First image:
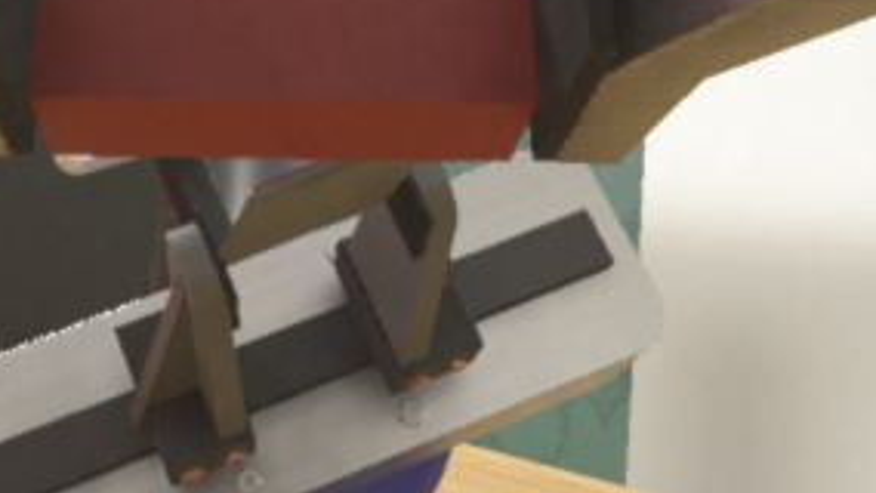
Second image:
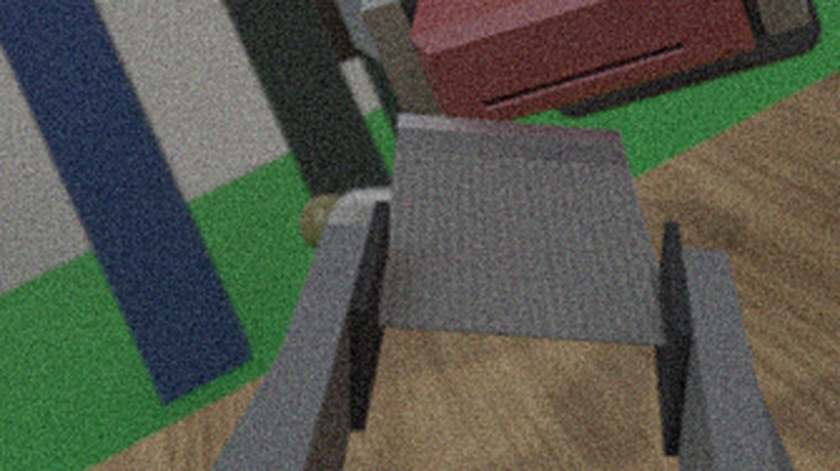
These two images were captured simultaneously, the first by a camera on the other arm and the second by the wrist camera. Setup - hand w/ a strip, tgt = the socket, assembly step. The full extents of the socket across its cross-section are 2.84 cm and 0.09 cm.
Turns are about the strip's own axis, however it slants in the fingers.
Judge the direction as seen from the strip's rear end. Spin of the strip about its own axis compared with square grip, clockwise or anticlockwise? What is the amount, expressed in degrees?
clockwise, 3°
